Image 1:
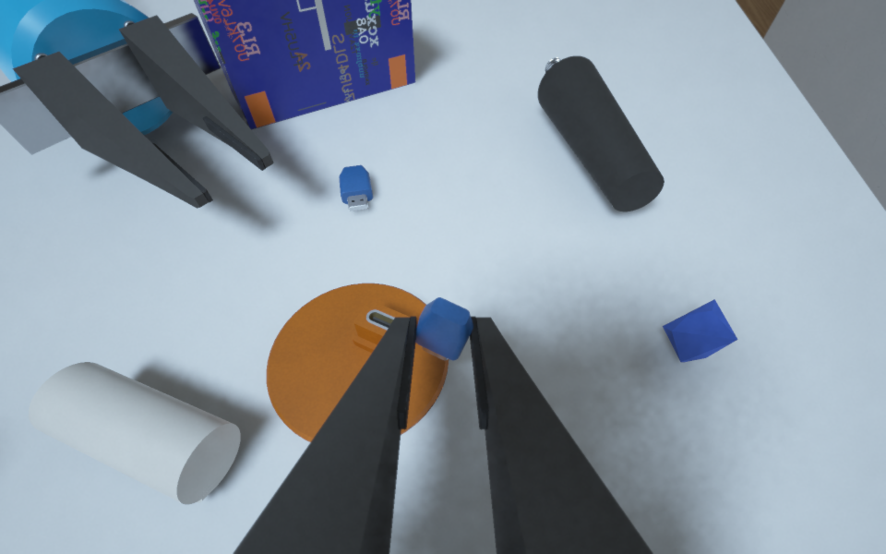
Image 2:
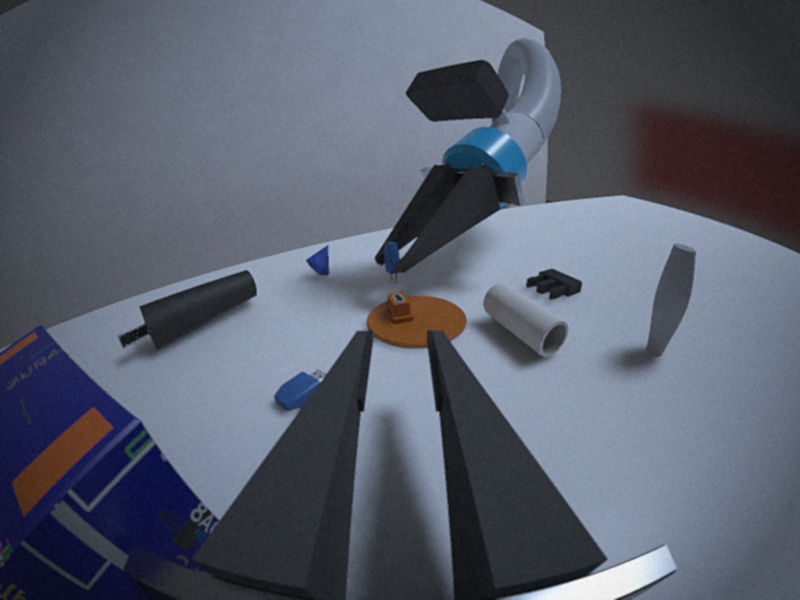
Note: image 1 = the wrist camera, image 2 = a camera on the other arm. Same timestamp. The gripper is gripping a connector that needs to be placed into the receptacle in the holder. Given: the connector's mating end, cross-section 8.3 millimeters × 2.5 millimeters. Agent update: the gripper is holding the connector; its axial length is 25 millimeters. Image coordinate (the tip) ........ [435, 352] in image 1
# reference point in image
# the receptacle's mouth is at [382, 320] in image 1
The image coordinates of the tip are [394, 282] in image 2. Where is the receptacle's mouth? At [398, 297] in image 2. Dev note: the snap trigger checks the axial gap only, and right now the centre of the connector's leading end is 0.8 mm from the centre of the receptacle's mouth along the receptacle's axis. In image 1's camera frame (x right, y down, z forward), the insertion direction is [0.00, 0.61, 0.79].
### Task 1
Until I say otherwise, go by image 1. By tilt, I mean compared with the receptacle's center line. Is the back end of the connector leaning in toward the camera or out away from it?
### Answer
toward
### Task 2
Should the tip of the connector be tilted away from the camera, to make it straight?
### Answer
No
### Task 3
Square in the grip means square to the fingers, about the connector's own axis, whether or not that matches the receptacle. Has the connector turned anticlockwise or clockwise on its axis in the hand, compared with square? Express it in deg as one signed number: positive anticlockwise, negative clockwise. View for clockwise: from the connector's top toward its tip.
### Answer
-23.6
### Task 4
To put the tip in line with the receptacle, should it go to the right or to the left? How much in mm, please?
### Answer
14.4 mm left
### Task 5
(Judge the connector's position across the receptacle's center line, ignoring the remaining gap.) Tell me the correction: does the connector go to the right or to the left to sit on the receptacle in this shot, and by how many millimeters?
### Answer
To the left, 14.4 millimeters
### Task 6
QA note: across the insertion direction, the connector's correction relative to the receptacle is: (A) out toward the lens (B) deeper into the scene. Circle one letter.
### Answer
B
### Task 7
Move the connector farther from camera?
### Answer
Yes
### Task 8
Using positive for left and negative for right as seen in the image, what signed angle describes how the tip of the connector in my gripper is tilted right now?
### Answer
8.3°
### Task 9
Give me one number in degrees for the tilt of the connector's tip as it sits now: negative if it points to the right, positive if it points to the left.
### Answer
+8.3°
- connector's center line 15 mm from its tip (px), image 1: [443, 329]
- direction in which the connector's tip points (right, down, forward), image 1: [-0.16, 0.54, 0.83]
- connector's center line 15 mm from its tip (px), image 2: [391, 259]
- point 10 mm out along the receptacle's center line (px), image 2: [397, 281]
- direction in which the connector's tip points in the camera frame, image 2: [0.09, 0.95, 0.28]
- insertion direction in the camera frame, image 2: [0.04, 0.90, 0.44]
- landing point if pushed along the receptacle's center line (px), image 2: [394, 284]
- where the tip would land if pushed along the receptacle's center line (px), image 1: [435, 353]
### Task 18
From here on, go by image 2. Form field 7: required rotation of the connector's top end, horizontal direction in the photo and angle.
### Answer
Right, 2.7°
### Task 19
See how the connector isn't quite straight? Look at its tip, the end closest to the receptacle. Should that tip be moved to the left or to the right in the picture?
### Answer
Left
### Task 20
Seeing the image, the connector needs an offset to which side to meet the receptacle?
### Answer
The right
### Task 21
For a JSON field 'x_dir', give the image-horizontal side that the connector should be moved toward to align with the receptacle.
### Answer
right
